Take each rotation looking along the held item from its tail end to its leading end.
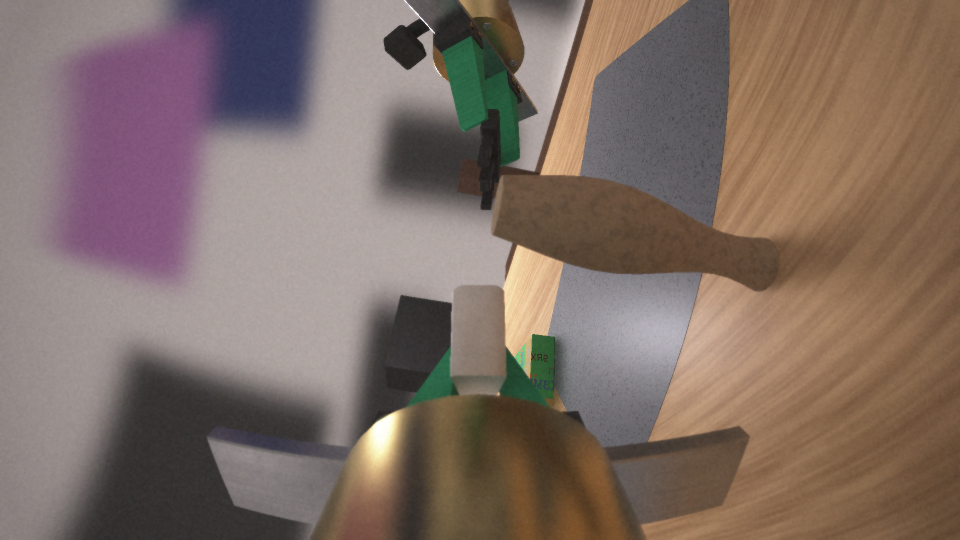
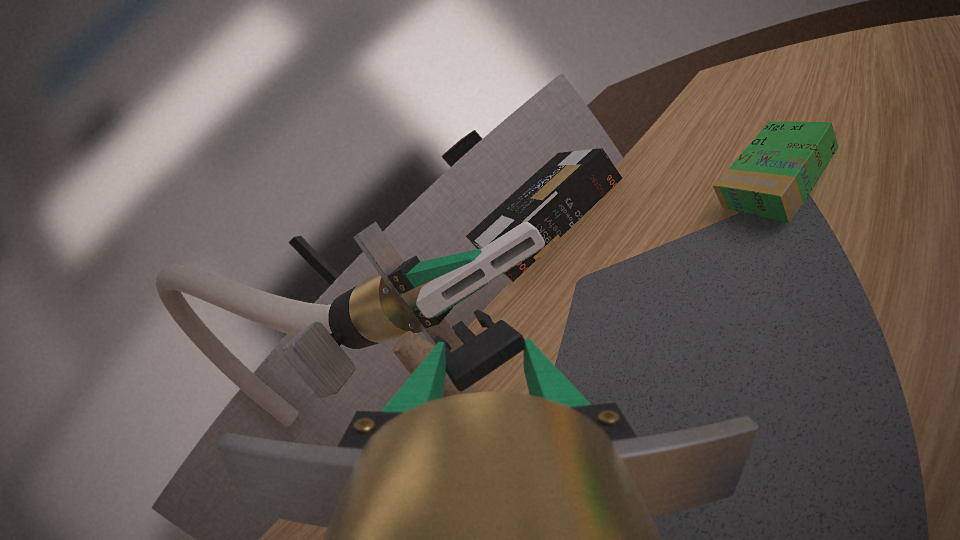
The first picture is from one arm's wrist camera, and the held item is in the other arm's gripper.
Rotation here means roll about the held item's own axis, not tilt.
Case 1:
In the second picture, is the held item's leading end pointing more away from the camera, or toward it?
Away

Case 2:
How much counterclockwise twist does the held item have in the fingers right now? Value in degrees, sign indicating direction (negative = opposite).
27
